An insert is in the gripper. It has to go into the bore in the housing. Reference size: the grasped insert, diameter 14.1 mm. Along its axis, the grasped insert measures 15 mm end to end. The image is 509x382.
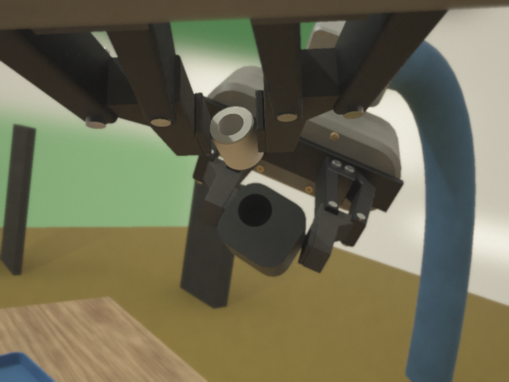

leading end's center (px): [243, 151]
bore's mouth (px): [254, 210]
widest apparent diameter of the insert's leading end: 43 px
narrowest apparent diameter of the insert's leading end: 34 px
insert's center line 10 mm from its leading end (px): [235, 133]
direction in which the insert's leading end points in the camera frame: [0.24, 0.47, 0.85]
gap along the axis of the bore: 48 mm
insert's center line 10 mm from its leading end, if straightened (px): [239, 138]
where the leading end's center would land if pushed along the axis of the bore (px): [257, 195]
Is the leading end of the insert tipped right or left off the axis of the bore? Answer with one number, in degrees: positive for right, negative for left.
5
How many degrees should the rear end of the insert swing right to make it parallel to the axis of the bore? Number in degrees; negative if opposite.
5
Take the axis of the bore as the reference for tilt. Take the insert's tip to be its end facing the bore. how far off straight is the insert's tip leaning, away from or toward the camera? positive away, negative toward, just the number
-13°
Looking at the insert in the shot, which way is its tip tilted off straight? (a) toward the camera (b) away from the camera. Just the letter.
a
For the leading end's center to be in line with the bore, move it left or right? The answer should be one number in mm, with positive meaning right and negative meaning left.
-3
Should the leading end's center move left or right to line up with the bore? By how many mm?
left, 3 mm
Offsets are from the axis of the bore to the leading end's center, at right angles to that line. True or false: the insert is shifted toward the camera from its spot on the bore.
False
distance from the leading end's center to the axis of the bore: 7 mm
